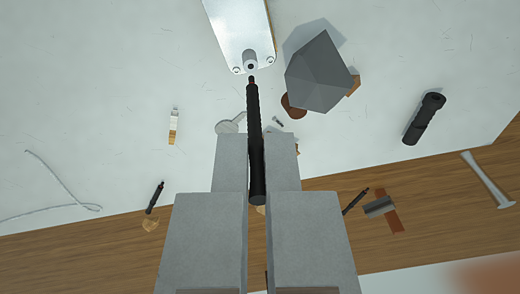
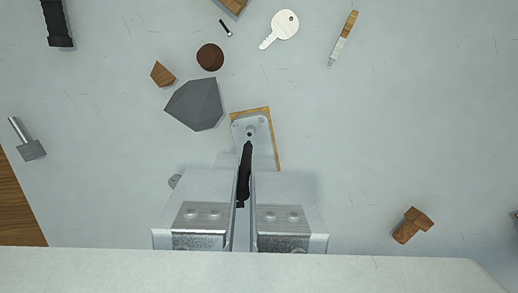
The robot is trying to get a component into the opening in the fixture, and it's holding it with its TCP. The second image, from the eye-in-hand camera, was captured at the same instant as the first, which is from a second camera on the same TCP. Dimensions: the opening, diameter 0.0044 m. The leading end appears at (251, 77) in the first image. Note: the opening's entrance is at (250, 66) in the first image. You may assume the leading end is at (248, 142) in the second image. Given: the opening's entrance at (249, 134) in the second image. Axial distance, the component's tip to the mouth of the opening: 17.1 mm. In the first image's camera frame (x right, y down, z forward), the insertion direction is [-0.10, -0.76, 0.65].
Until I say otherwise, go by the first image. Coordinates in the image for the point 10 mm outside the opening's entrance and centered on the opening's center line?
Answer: (252, 74)
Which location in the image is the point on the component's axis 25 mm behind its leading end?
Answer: (252, 103)
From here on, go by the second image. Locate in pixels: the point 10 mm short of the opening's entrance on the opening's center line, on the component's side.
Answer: (248, 137)
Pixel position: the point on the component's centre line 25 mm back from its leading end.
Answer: (247, 152)
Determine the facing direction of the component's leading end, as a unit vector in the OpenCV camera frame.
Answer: [0.01, -0.33, 0.94]
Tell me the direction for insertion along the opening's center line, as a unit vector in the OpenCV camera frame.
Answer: [0.06, -0.32, 0.94]
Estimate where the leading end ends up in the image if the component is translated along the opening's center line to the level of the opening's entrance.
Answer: (250, 136)
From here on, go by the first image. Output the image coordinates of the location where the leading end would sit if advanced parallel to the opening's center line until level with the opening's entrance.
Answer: (249, 63)
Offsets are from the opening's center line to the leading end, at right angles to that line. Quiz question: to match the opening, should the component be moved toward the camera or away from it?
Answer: Away from it
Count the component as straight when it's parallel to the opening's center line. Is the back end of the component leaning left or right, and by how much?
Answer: Left, 3°
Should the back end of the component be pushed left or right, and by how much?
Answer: Right, 3°
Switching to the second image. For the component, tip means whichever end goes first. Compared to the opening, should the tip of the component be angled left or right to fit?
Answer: Right.
